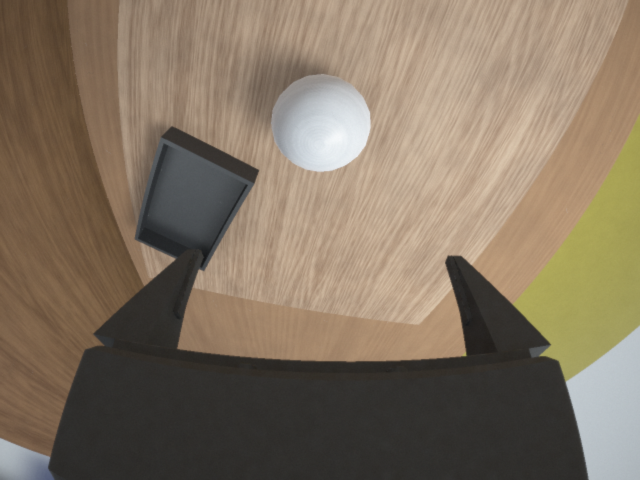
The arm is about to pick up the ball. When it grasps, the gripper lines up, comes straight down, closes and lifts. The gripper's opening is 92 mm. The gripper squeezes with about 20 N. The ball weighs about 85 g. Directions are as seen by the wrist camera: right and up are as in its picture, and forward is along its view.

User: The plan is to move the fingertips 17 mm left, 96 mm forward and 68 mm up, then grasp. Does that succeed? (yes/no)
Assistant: no

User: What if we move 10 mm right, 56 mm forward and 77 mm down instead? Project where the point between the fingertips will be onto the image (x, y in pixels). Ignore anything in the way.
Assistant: (340, 383)

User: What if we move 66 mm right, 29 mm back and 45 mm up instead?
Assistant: (524, 120)

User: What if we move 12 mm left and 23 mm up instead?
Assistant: (290, 191)

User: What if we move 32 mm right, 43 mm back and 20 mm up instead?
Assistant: (460, 180)
